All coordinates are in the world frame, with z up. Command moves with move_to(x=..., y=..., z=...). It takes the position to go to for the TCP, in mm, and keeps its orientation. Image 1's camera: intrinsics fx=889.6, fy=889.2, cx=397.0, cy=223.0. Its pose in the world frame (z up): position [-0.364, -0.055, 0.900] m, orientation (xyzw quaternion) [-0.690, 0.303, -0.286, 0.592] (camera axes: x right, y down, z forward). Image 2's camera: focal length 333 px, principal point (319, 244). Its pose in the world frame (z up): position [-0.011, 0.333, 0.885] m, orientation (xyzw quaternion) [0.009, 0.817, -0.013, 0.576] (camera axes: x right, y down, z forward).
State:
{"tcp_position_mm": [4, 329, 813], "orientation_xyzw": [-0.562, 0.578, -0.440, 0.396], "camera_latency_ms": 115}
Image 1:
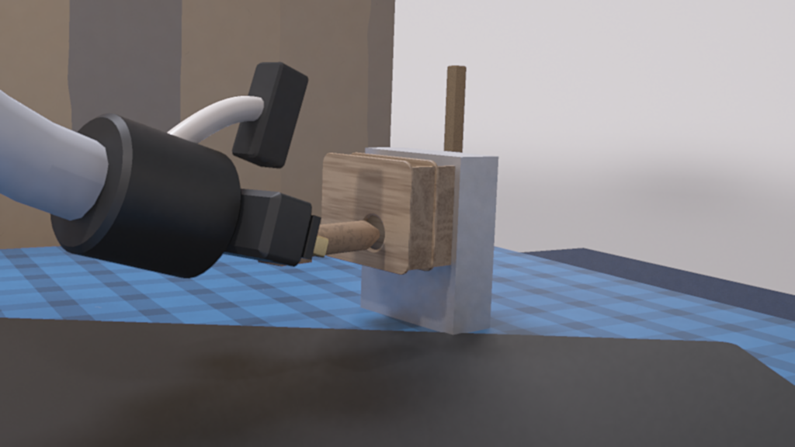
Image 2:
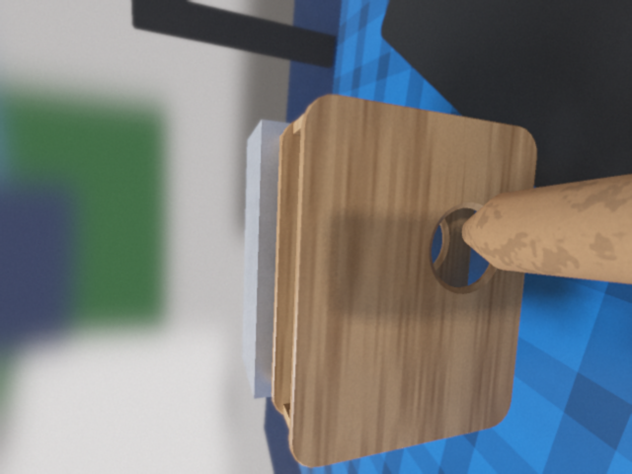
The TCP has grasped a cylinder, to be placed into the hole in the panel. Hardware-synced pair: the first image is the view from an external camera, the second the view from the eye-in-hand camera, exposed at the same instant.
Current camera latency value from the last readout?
115 ms
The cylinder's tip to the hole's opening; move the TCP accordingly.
move_to(x=6, y=334, z=813)
